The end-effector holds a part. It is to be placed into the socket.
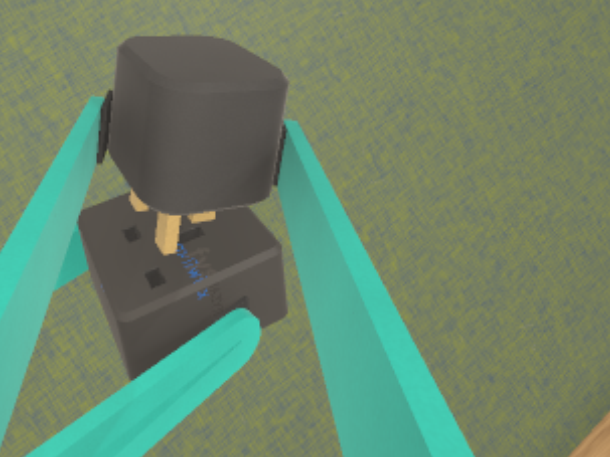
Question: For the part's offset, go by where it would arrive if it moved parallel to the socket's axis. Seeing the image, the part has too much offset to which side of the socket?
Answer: The right
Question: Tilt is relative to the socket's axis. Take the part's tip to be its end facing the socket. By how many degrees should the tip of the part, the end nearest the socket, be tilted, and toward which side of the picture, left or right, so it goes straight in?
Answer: 15° to the right
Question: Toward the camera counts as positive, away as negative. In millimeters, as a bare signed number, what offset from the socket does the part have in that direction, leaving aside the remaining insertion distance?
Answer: 6.5
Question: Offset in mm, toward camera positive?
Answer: 6.5 mm
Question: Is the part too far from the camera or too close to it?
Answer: Too close to the camera, by 6.5 mm.
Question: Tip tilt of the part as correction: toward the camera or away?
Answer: As correction, the tip should be tilted 6° away from the camera.
